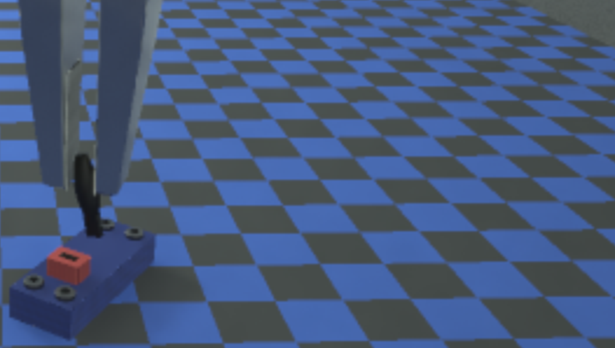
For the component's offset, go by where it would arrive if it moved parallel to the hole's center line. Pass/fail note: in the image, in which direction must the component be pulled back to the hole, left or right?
Left
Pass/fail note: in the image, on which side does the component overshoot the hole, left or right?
Right
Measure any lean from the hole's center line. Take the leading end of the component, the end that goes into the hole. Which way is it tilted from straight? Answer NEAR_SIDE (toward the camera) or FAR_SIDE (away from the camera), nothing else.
NEAR_SIDE
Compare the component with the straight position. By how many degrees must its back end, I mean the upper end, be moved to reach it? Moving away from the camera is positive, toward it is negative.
-12°
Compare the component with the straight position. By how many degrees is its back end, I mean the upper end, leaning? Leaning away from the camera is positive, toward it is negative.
+12°
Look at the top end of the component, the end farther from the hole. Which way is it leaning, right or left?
Left
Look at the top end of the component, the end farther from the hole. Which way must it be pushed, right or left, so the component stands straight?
Right
